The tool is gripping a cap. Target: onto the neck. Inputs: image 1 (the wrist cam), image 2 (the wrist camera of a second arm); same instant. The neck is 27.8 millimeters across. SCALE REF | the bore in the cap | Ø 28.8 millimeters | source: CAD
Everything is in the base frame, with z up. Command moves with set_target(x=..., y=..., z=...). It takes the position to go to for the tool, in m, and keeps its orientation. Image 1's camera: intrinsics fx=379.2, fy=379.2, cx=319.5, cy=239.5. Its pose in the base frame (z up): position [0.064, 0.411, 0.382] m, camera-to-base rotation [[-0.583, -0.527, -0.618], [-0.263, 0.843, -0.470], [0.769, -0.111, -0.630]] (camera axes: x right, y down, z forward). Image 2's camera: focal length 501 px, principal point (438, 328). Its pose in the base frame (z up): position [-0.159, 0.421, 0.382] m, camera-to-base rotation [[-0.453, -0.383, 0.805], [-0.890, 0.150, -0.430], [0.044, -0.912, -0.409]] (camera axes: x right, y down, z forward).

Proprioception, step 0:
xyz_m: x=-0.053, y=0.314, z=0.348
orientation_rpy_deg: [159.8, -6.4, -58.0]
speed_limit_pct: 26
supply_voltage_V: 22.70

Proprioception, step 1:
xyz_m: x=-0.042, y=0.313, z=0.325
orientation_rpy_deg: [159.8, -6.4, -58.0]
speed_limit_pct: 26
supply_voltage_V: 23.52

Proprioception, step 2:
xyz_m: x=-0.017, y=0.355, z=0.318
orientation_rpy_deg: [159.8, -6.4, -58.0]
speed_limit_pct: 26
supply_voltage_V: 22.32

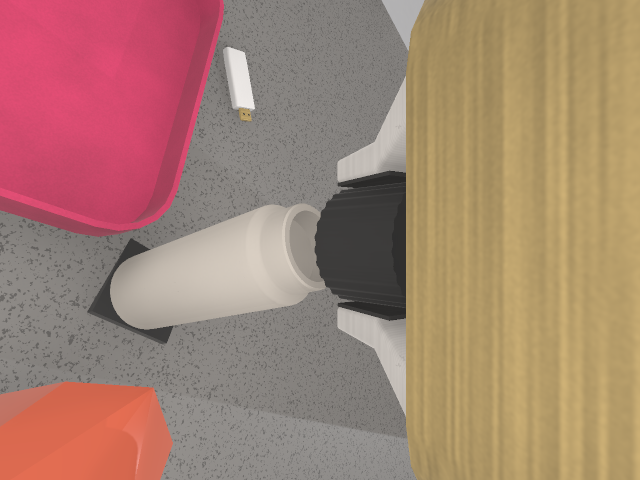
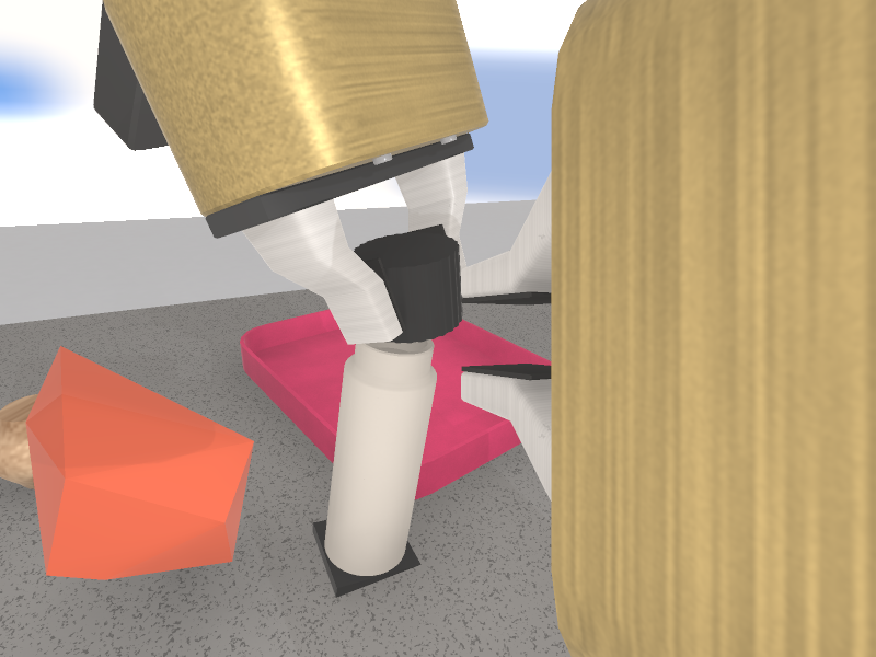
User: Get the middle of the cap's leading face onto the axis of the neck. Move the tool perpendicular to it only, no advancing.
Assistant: set_target(x=-0.010, y=0.357, z=0.318)
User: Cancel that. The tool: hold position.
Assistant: set_target(x=-0.017, y=0.355, z=0.318)
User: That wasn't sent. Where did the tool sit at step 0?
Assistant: x=-0.053, y=0.314, z=0.348
